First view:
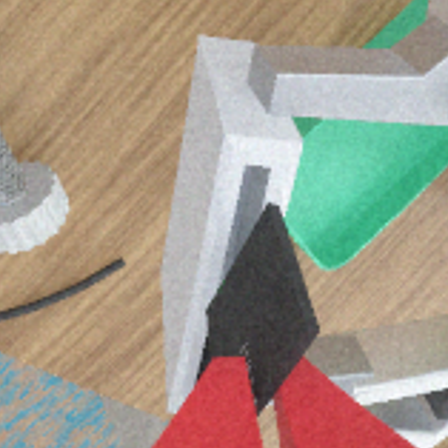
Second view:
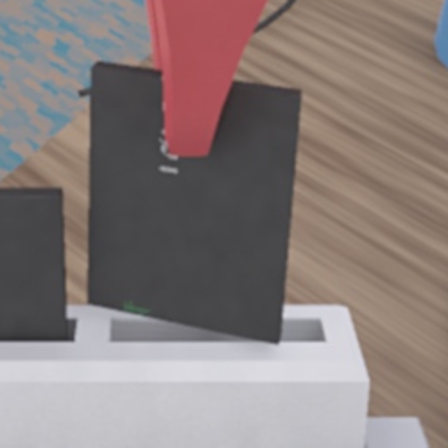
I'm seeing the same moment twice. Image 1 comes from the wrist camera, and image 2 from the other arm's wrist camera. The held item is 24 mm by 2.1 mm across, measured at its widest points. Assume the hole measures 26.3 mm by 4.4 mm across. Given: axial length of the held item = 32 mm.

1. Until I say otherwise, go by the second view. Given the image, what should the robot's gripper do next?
Turn the held item 16 degrees counterclockwise, as seen from its tail end. Shift the held item 4 mm right. Then guide it straight in.

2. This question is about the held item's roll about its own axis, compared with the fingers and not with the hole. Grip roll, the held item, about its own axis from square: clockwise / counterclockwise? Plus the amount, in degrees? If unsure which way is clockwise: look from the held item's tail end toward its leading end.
Clockwise, 23 degrees

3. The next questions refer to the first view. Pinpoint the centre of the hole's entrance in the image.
(242, 233)

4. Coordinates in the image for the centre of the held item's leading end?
(241, 259)

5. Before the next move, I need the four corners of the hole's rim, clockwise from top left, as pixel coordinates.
(244, 164), (271, 167), (240, 295), (216, 293)

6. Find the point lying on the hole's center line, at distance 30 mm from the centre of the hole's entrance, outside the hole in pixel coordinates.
(270, 359)

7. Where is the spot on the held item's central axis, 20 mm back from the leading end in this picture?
(256, 336)

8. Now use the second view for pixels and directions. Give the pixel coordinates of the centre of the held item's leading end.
(182, 320)

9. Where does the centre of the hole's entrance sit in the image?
(216, 329)

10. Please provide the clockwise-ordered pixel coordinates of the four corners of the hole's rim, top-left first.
(110, 317), (320, 317), (327, 342), (108, 342)

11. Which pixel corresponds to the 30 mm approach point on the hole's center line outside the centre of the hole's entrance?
(221, 107)

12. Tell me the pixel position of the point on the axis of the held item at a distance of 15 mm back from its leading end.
(187, 211)

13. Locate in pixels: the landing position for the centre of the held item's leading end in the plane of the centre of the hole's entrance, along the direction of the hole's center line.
(182, 331)

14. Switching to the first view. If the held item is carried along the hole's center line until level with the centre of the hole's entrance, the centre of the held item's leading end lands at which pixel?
(239, 254)

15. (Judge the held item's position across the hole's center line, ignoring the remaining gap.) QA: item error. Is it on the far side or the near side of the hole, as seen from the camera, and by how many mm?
Far side, 4 mm

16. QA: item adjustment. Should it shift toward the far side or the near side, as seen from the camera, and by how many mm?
Near side, 4 mm
